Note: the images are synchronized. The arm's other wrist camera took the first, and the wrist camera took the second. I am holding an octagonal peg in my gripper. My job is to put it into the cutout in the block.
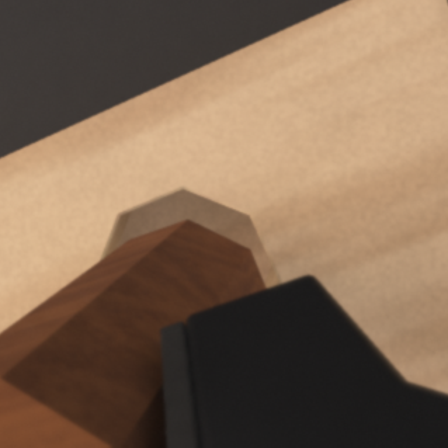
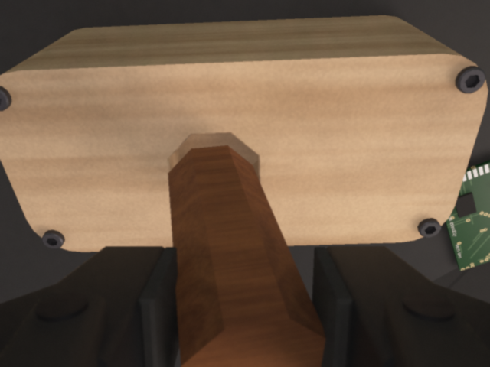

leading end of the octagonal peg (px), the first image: [188, 304]
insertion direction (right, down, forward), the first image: [0.20, 0.01, 0.98]
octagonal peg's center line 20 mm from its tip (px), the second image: [225, 239]
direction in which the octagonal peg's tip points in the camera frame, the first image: [0.37, -0.07, 0.93]

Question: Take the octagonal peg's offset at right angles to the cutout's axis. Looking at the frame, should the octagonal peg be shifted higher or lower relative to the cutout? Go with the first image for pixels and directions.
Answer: Higher

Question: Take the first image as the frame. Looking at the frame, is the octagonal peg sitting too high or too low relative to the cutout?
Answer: Too low
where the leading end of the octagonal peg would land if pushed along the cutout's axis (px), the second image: [213, 168]
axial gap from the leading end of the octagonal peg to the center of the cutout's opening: 7 mm
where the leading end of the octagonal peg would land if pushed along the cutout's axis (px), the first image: [191, 291]
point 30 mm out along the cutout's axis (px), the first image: [164, 349]
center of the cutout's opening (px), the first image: [185, 280]

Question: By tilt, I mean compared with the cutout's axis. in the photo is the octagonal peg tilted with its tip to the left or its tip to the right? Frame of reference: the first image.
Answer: right

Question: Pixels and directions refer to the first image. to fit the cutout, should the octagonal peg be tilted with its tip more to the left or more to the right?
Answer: left
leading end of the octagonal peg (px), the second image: [211, 184]

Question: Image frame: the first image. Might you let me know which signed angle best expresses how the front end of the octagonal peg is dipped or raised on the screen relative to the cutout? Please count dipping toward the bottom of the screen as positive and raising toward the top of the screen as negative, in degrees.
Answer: -5°

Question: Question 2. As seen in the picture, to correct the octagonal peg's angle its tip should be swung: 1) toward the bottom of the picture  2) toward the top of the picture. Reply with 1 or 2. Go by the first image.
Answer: 1
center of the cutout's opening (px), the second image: [214, 174]
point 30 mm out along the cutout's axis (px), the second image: [204, 259]
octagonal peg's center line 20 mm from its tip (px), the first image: [138, 369]

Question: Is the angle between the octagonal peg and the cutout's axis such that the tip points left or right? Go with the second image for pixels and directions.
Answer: left

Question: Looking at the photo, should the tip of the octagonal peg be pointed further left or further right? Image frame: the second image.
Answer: It should be pointed further right.
